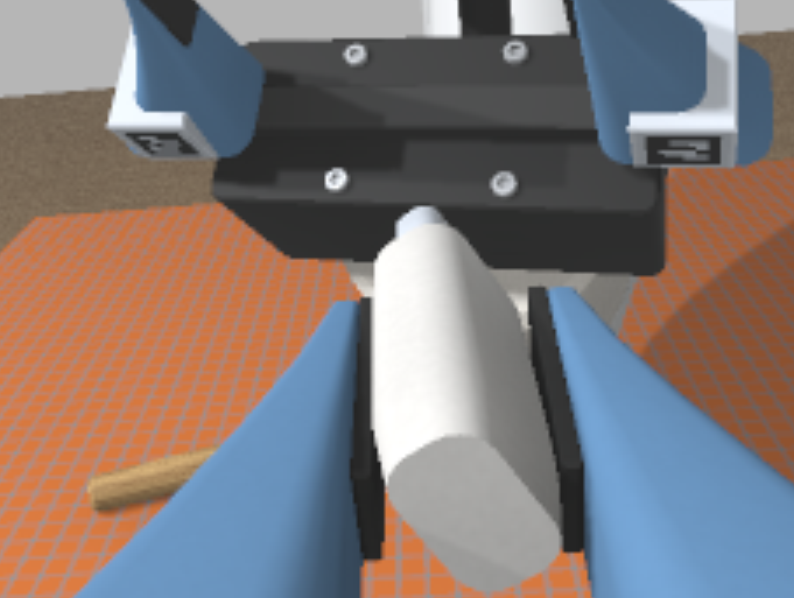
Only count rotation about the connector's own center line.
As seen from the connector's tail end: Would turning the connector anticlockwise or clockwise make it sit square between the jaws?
clockwise

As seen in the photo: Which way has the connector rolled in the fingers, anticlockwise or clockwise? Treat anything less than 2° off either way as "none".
anticlockwise
